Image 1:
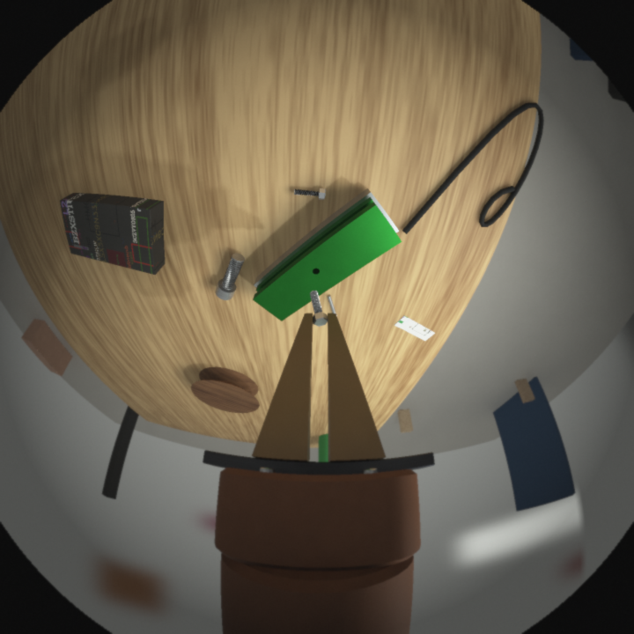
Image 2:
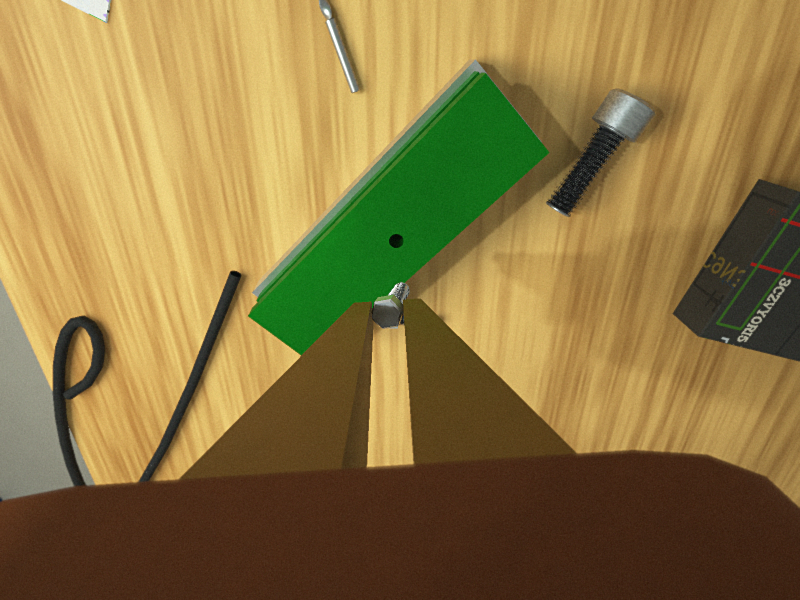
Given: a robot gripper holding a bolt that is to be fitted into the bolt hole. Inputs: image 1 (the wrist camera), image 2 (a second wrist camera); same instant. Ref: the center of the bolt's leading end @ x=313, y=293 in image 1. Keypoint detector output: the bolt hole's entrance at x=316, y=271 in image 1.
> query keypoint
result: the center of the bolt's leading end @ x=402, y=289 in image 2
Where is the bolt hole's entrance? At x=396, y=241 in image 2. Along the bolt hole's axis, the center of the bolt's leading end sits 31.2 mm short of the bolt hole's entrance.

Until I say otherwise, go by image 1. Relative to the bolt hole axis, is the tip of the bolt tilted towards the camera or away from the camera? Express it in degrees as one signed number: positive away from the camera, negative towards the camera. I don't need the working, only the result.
-10
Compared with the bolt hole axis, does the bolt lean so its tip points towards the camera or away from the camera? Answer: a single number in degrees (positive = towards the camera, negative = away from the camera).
+10
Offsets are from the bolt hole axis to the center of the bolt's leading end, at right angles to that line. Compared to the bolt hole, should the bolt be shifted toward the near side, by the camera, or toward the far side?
Toward the far side, 4.1 mm.
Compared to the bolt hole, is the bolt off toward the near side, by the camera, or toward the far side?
Toward the near side, 4.1 mm.
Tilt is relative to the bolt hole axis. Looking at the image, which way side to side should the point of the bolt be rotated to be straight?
Right
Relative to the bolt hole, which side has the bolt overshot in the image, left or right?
Left
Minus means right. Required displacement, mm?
-1.1 mm
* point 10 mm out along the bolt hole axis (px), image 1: x=315, y=279
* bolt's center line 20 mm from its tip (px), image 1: x=320, y=318
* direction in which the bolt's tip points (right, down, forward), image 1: [-0.19, -0.80, 0.57]
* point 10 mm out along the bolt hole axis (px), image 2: x=396, y=251
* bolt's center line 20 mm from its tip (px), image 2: x=387, y=311
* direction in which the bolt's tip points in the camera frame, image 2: [0.19, -0.31, 0.93]
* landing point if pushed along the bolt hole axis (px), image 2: x=399, y=251
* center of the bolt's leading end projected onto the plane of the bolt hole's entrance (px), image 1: x=314, y=266
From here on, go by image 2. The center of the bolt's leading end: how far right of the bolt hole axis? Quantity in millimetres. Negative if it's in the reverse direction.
+1.0
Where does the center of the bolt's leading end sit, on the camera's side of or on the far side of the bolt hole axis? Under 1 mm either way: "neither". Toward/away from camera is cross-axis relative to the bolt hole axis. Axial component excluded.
far side
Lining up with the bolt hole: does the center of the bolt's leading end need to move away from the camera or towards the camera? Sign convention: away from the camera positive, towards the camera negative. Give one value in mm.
-4.1
